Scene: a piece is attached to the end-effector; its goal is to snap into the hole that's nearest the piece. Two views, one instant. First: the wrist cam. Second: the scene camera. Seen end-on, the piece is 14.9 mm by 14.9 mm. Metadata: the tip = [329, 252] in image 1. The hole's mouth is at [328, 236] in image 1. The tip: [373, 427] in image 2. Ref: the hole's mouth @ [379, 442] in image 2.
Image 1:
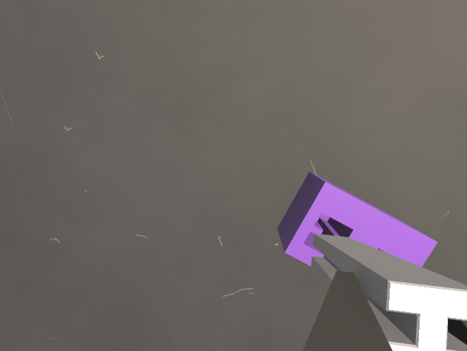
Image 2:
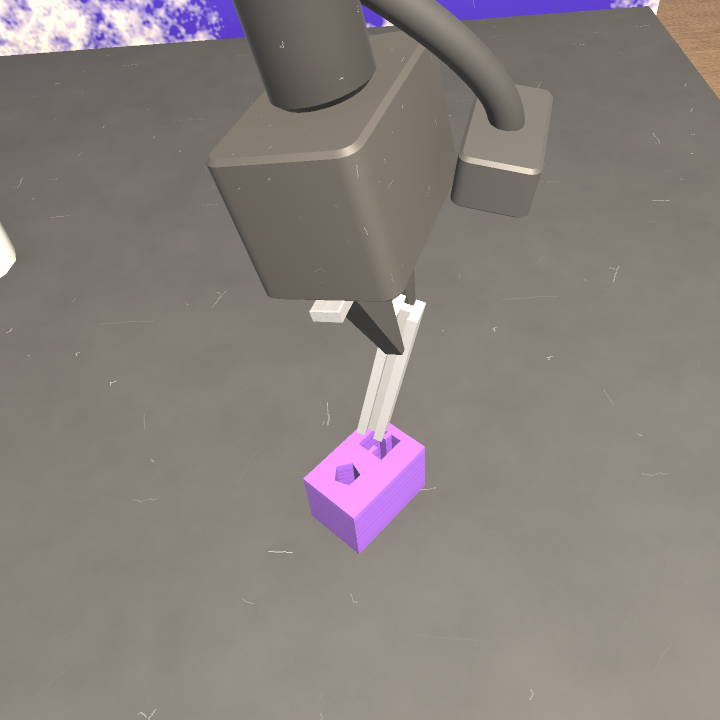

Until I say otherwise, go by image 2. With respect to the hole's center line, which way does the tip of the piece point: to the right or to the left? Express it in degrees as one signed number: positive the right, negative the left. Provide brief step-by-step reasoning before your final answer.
Tip at [373, 427]
50 mm back along its center line: [389, 369]
If it were straight, that would be at [367, 368]
The difference has a component of 21.6 px to the right
At about 1.97 px/mm, that's 21.6 / 1.97 = 11.0 mm
Its back end leans asin(11.0 / 50) = 13° that way, so its tip points to the left
So: -13
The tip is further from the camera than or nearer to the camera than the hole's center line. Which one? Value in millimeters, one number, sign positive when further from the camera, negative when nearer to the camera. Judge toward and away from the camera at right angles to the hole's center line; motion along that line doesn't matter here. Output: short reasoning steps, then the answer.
Image 2: tip at [373, 427], hole at [379, 442]
Image 1: tip at [329, 252], hole at [328, 236]
Let g be the gap along the axis, d the offset away from image 2's camera, and s the offset to the right in image 2
s ≈ -3.0 mm
In image 2 it looks 8.4 mm out along the axis: 0.58 g + 0.81 d + 0.01 s = 8.4
In image 1 it looks -3.7 mm across the axis (right is positive): -0.94 d + 0.35 s = -3.7
Solving: g = 10.6 mm, d = 2.8 mm
So: 2.8
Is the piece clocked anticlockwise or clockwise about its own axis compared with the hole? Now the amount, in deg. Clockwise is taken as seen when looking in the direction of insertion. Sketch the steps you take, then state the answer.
Across its tip, its midline runs from [360, 423] to [385, 432]
Matched to the hole, that would run from [363, 419] to [382, 435]
So it's rolled about 23° anticlockwise
So: 23° anticlockwise
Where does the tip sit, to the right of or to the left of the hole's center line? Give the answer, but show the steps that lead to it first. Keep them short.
Tip at [373, 427], hole at [379, 442]
Gap along the axis ≈ 10.6 mm
Pushed straight in, it lands at [374, 438]
Its miss has a component of 5.3 px to the left
Scale that way ≈ 1.75 px/mm
Offset = 5.3 / 1.75 = 3.0 mm
So: left
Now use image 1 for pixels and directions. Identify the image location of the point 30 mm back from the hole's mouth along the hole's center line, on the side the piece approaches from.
[346, 261]
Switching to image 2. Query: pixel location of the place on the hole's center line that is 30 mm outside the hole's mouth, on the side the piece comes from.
[377, 409]
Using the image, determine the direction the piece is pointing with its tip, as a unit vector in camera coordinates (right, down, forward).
[-0.15, 0.67, 0.73]
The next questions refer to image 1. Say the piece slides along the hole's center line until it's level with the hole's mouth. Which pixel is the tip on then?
[324, 244]
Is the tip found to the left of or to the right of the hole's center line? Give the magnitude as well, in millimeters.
1.7 mm left
